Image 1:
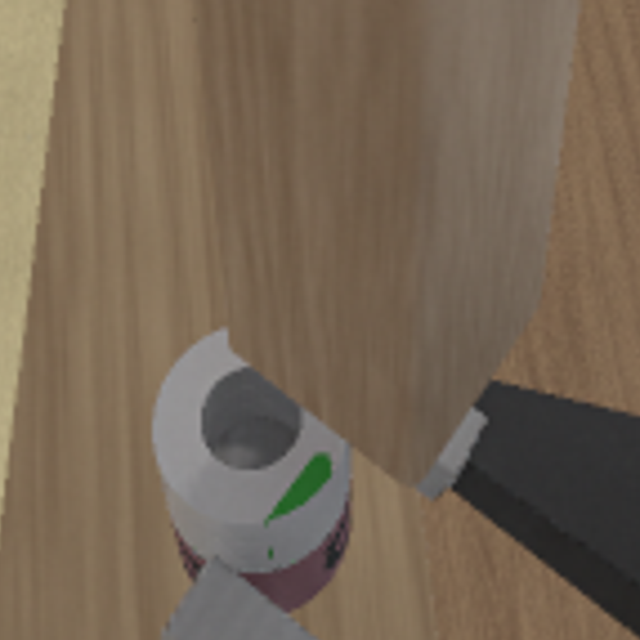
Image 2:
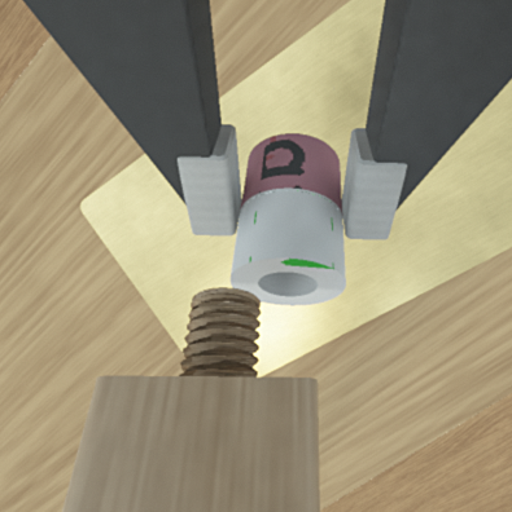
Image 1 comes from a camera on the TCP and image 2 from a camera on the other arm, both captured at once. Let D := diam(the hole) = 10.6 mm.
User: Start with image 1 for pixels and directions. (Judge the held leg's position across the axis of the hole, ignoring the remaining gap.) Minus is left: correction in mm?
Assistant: -13.8 mm

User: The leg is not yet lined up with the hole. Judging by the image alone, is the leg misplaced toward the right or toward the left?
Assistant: Toward the right

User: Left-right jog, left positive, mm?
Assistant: 13.8 mm

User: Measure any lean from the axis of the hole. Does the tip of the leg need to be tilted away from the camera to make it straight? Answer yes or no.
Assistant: no

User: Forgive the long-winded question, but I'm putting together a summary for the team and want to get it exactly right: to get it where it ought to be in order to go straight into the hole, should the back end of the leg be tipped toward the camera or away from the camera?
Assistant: Away
